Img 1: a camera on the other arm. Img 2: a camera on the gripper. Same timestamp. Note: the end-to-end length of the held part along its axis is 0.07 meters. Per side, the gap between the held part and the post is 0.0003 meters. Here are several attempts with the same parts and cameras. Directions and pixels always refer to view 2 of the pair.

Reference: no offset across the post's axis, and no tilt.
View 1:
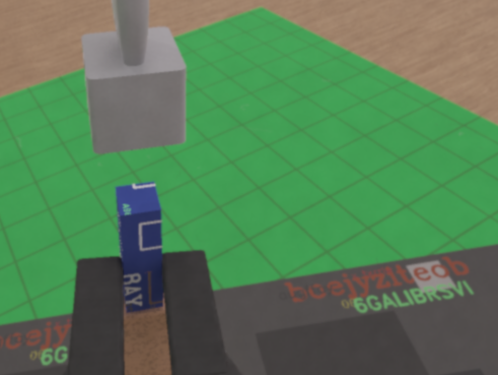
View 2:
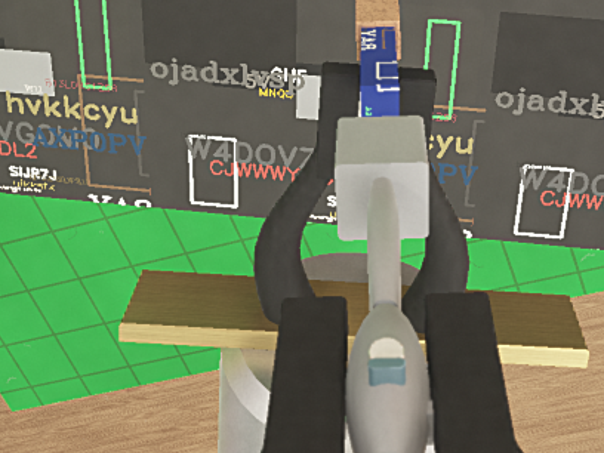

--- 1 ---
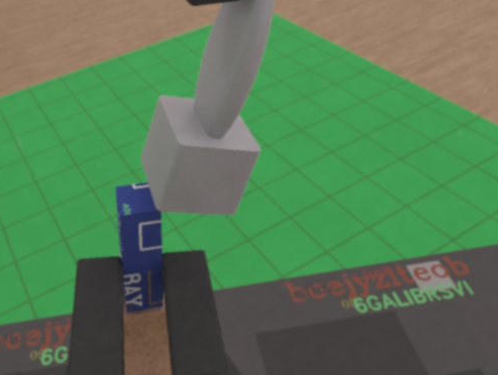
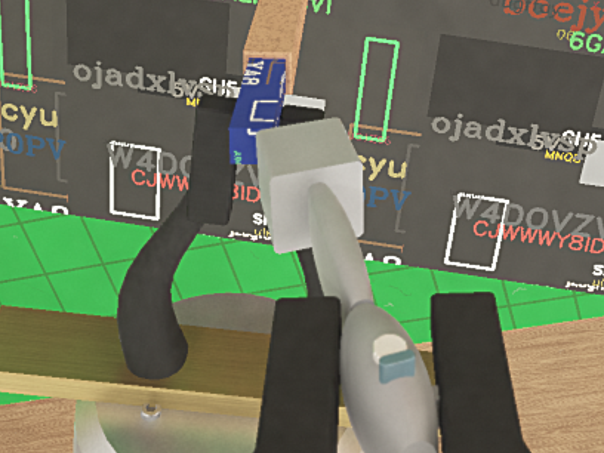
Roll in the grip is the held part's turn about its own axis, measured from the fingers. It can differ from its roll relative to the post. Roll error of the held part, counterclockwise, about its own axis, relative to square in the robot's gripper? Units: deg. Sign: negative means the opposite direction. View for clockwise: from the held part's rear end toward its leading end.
-1

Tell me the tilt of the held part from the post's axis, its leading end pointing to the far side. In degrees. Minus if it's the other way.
4

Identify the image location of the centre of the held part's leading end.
[300, 159]

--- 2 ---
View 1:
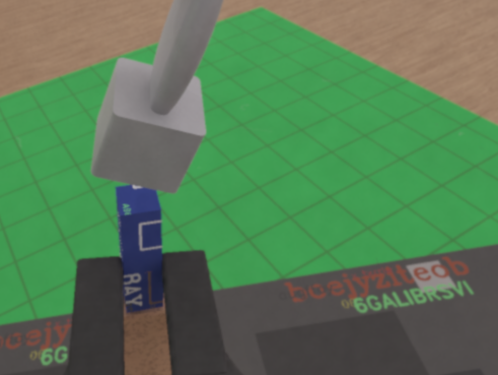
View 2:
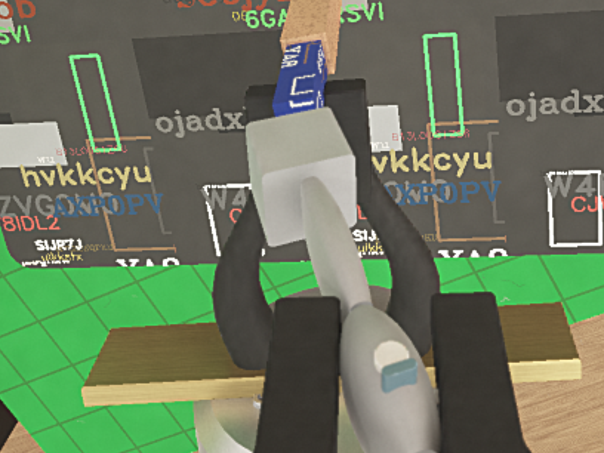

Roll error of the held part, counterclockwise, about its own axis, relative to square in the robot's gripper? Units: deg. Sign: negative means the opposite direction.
-1

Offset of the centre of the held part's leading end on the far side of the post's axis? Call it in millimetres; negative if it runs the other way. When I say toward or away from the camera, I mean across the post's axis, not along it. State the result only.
0

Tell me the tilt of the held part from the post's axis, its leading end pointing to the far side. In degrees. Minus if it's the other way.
-2

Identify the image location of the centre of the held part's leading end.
[290, 149]

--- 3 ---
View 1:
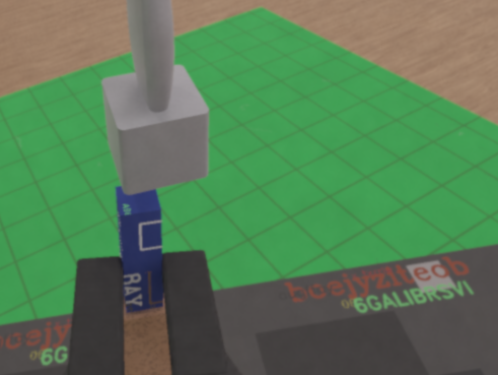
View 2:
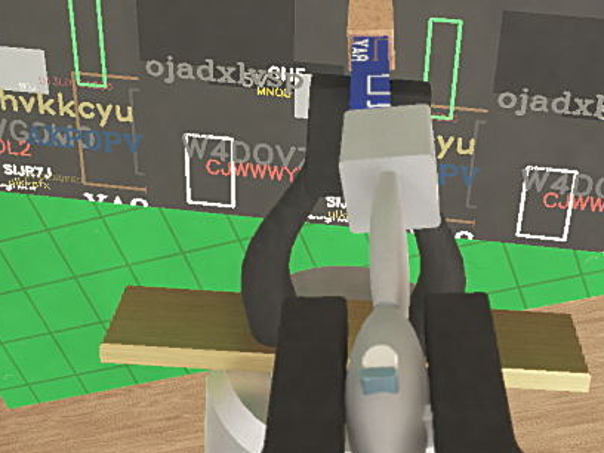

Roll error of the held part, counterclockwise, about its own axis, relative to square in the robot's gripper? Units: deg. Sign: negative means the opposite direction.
5

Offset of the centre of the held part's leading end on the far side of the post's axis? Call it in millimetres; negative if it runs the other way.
-1

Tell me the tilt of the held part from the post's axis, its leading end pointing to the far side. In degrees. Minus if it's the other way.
-2

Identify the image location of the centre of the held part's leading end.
[391, 141]

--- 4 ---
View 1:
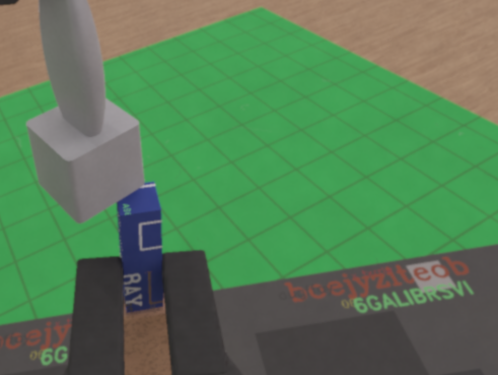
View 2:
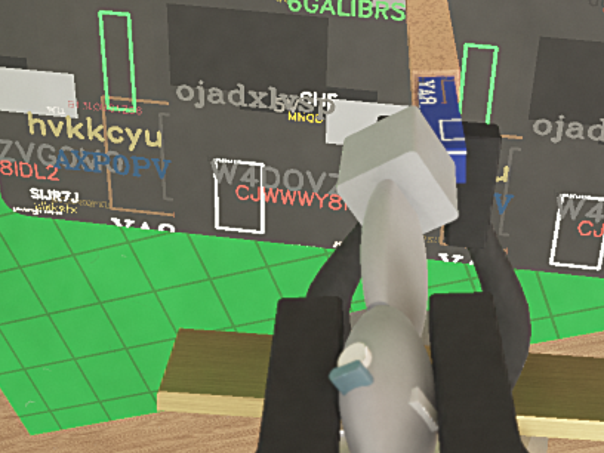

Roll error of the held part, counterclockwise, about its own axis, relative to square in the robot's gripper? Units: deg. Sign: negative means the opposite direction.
30

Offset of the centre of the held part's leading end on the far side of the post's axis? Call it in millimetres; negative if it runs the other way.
-5

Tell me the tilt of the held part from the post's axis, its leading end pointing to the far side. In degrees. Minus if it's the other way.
0

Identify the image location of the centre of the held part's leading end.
[399, 152]
